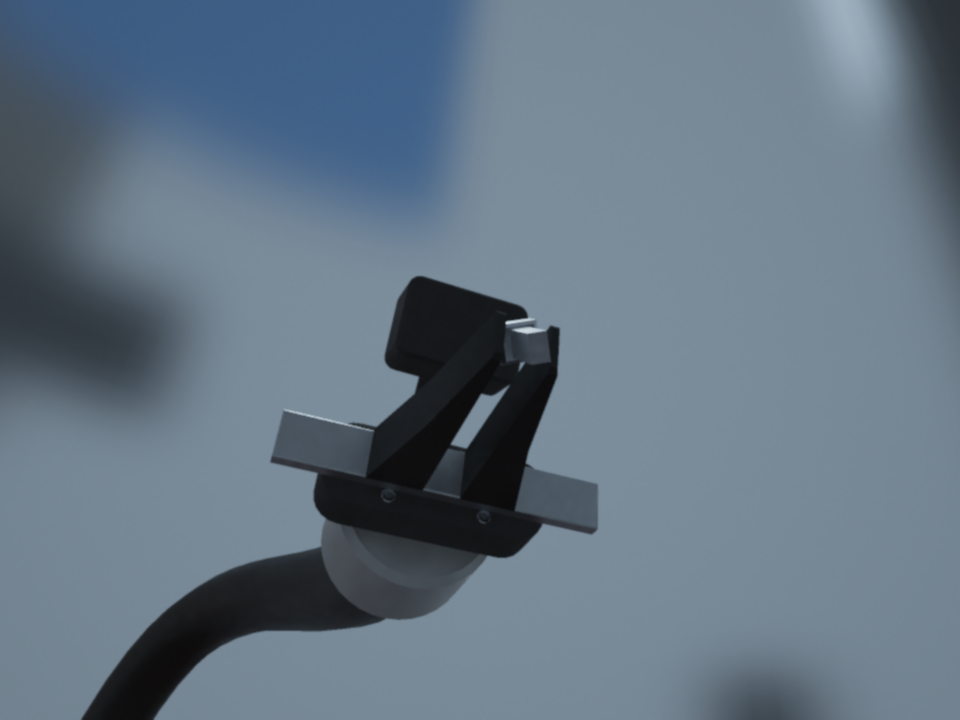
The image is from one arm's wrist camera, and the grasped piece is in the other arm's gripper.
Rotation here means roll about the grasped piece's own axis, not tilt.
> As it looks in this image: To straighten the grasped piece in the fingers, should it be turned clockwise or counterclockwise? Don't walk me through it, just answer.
Clockwise

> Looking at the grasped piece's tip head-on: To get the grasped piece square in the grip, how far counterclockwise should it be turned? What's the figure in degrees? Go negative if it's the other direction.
-23

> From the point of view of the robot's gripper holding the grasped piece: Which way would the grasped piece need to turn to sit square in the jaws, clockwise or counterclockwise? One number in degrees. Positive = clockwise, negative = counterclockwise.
-23

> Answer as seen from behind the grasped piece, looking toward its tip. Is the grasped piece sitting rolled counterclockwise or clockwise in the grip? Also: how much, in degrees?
23° clockwise
